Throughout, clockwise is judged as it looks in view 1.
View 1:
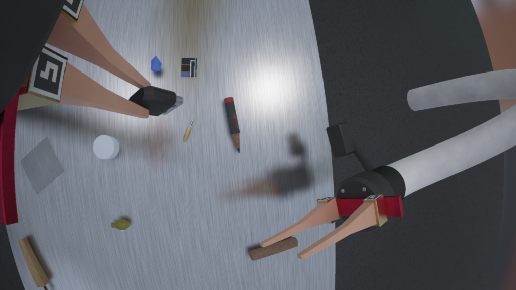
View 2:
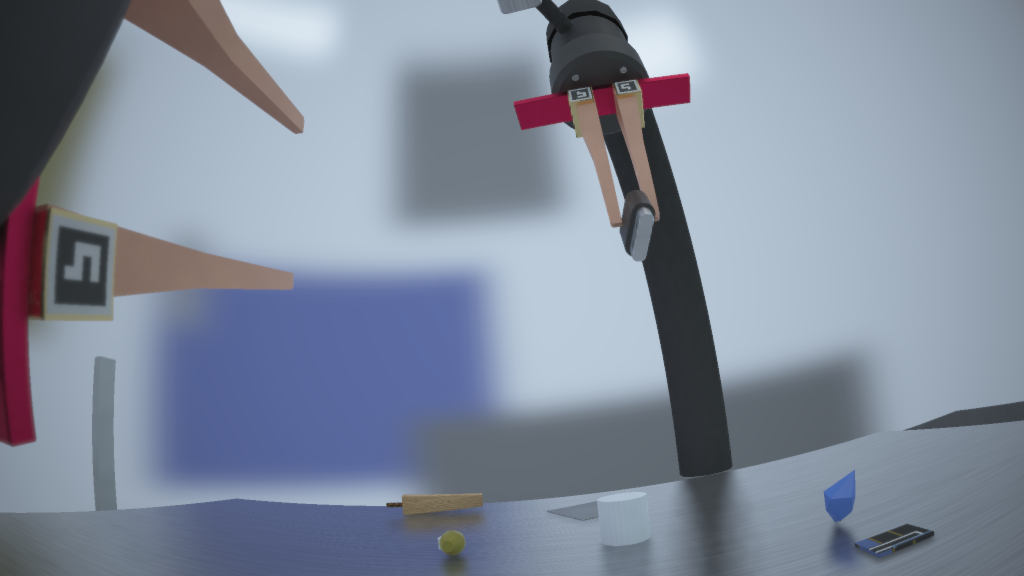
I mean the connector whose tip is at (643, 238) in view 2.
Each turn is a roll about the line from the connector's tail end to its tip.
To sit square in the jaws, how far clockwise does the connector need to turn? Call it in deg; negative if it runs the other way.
+18
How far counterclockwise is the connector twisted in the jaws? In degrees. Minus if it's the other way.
+18
